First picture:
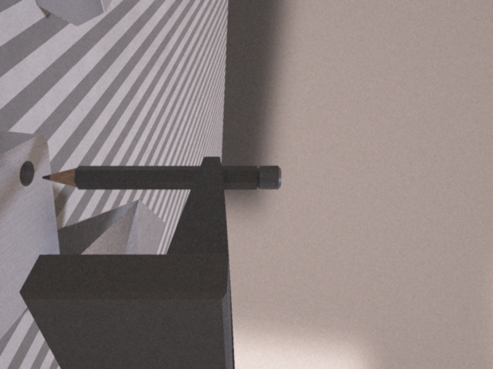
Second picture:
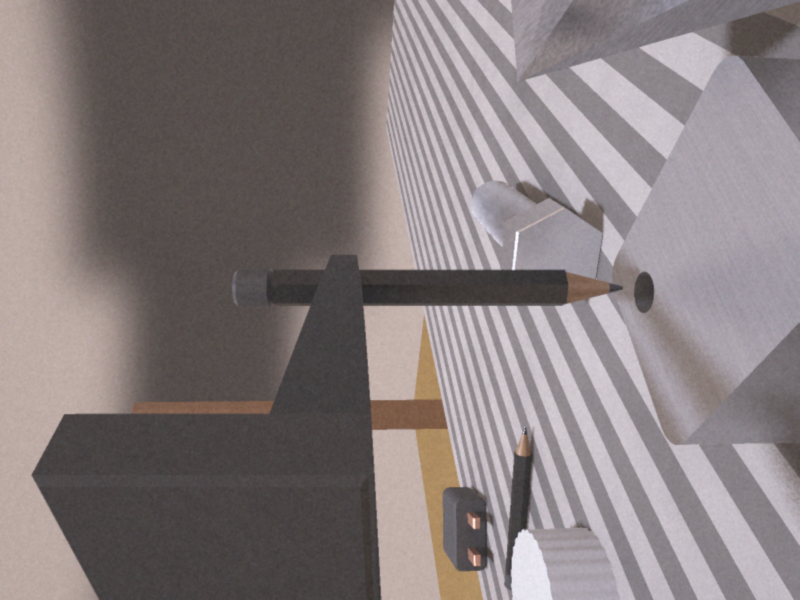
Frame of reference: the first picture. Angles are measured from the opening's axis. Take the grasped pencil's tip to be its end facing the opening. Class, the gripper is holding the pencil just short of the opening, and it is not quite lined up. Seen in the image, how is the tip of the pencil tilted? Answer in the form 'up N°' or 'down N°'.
down 6°

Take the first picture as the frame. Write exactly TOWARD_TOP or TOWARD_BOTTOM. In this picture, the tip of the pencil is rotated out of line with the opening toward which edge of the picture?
TOWARD_BOTTOM

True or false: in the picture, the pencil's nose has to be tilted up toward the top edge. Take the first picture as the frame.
True

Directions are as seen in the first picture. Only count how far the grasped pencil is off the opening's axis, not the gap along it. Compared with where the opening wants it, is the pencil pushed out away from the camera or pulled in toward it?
Pushed out

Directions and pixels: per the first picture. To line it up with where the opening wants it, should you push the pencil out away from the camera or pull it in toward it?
Pull in

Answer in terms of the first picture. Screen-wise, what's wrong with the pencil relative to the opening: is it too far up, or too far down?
It's too far down on the screen.

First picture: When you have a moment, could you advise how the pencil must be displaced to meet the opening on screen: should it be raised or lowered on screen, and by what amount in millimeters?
Raised, 0.9 mm
